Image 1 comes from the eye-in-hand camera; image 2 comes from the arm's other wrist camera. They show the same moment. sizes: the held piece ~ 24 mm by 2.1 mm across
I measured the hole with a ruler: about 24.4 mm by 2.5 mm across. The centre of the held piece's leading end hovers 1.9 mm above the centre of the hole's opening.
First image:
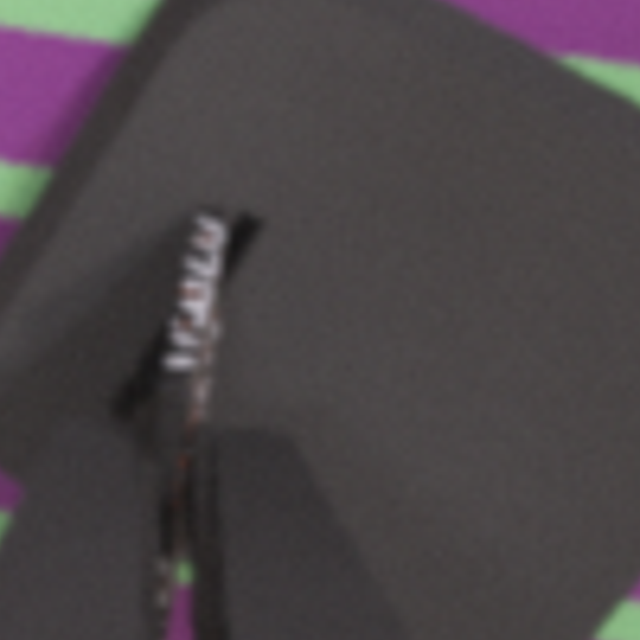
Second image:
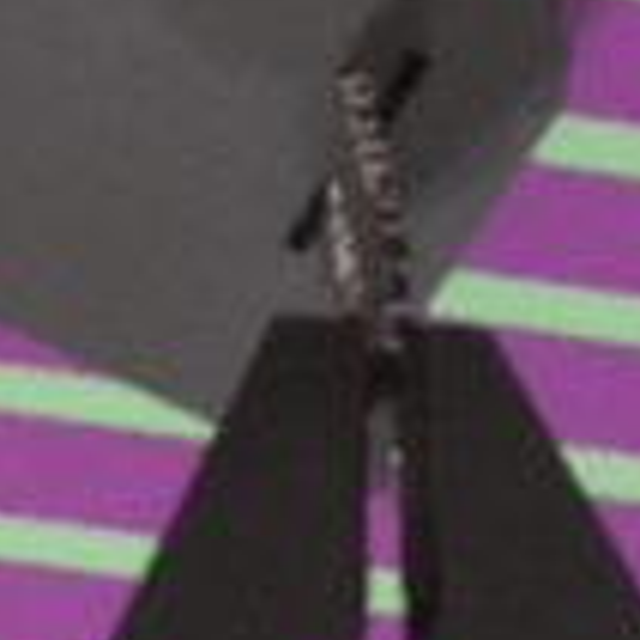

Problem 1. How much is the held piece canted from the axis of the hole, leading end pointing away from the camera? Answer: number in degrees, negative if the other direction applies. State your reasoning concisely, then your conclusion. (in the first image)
If it were straight, the held piece would be seen about 32° from end-on
It's seen about 29° from end-on
Its back end leans 32 - 29 = 3° nearer to the camera, so its leading end points further from the camera
So: +3
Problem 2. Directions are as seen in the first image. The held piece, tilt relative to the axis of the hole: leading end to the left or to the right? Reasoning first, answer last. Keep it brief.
Leading end at (203,325)
30 mm back along its center line: (166,507)
If it were straight, that would be at (215,524)
The difference has a component of 48.0 px to the left
At about 12.64 px/mm, that's 48.0 / 12.64 = 3.8 mm
Its back end leans asin(3.8 / 30) = 7° that way, so its leading end points to the right
So: Right
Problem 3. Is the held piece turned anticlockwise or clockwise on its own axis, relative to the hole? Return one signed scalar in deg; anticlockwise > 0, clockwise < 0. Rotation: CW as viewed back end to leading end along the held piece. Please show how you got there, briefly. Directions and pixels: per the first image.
Across its leading end, its midline runs from (192,323) to (215,326)
Matched to the hole, that would run from (194,319) to (213,330)
So it's rolled about 26° anticlockwise
So: +26
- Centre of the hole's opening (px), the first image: (185,319)
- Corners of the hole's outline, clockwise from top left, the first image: (241,212), (265,224), (131,423), (108,412)
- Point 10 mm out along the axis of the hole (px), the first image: (187,379)
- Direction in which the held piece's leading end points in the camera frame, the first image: [0.15, -0.35, 0.92]
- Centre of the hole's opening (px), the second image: (355,154)
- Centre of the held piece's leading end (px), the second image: (338,170)
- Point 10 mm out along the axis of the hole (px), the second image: (356,209)
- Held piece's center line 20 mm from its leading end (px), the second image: (368,295)
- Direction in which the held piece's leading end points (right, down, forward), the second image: [-0.11, -0.44, 0.89]
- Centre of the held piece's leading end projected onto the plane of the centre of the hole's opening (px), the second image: (338,160)
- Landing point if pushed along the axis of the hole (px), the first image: (203,314)
